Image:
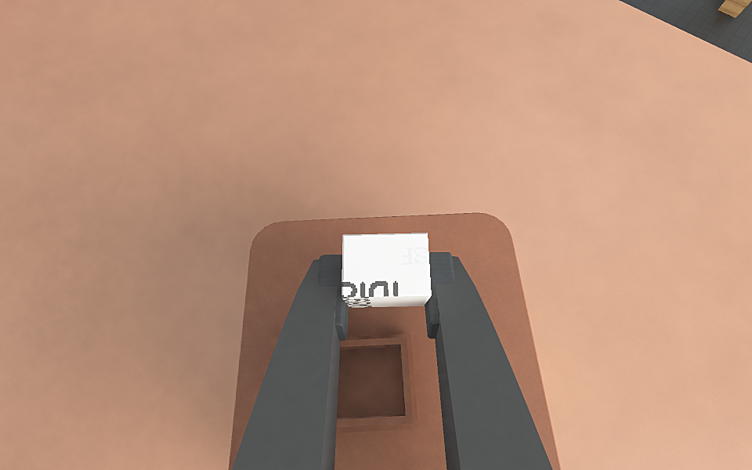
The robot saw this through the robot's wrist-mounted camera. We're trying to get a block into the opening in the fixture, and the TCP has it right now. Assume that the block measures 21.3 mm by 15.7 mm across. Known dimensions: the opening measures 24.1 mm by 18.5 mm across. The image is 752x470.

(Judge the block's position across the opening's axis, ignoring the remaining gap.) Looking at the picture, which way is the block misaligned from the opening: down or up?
Up
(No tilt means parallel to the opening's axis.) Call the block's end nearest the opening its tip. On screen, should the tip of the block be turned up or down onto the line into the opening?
down
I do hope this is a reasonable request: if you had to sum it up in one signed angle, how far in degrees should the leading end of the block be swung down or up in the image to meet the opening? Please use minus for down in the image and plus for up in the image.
-6°
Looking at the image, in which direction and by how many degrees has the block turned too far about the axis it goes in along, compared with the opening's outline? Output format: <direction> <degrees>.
clockwise 2
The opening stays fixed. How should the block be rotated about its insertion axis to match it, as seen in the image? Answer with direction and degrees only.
counterclockwise 2 degrees
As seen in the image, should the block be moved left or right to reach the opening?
Left
